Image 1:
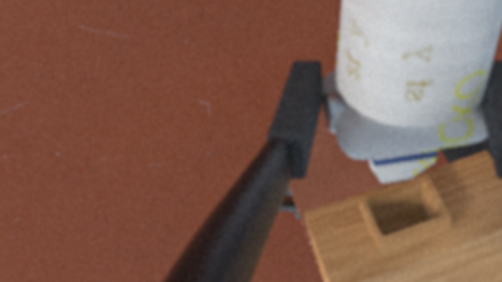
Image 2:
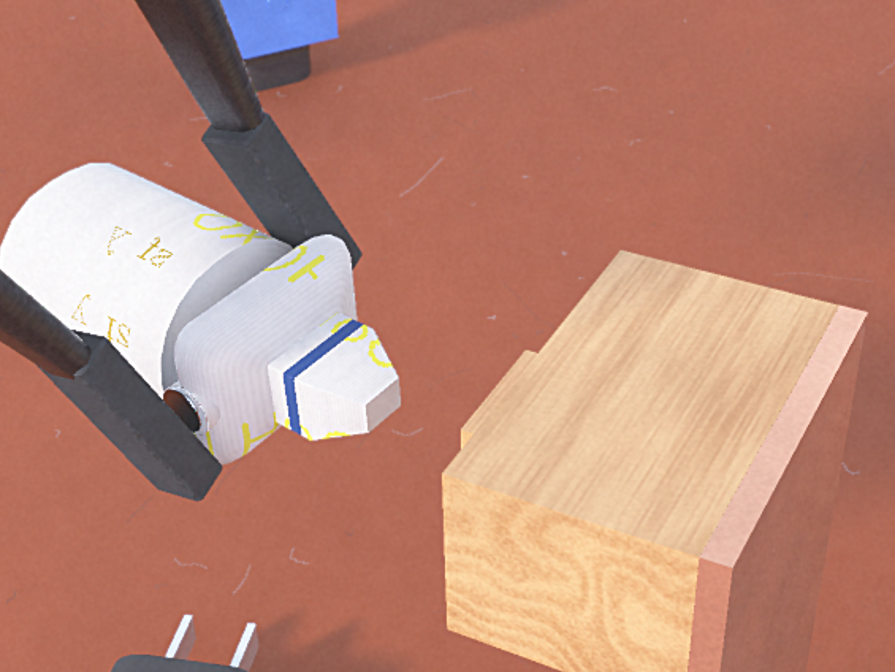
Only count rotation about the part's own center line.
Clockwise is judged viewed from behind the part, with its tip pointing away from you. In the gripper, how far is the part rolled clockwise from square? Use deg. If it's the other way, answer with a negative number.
-19
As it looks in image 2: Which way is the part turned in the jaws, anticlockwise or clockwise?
clockwise
